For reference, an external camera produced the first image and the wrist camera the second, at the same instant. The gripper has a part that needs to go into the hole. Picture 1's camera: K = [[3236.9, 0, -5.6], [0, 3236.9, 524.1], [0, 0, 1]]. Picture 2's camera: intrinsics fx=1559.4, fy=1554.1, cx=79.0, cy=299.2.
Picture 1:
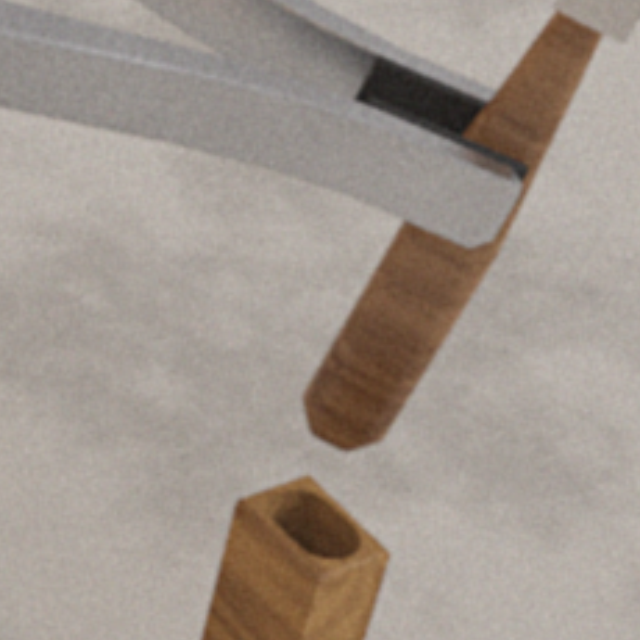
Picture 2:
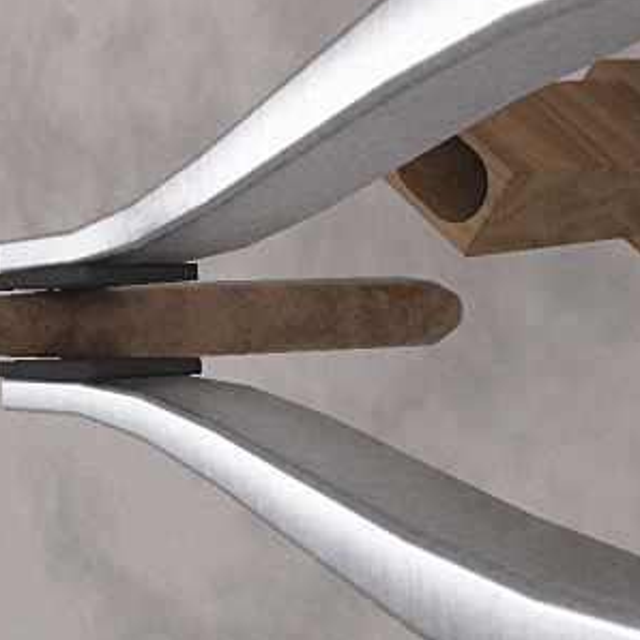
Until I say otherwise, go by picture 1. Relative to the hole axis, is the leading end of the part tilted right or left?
left

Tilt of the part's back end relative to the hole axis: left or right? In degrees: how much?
right, 12°

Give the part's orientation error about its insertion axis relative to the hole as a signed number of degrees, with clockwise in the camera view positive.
-36°

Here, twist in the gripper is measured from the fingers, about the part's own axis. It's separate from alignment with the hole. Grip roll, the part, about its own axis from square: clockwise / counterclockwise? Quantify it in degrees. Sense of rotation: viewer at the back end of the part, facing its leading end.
clockwise, 6°

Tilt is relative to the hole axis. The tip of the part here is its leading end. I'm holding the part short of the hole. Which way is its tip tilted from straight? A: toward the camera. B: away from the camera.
B

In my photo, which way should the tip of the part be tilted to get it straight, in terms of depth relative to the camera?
Toward the camera

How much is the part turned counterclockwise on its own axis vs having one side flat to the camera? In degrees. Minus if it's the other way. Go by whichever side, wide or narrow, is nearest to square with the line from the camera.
5

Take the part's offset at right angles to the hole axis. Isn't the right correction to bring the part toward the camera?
Yes

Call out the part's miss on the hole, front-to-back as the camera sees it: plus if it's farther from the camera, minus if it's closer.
+15.6 mm
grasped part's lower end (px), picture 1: [332, 434]
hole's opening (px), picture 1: [314, 524]
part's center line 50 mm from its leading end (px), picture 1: [498, 158]
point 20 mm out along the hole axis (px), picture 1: [348, 401]
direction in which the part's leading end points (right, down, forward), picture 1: [-0.32, 0.63, 0.71]
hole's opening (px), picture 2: [440, 169]
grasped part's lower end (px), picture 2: [441, 309]
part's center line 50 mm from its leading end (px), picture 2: [36, 324]
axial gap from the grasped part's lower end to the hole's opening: 0.26 cm
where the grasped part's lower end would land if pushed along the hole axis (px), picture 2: [456, 307]
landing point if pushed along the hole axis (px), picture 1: [328, 449]
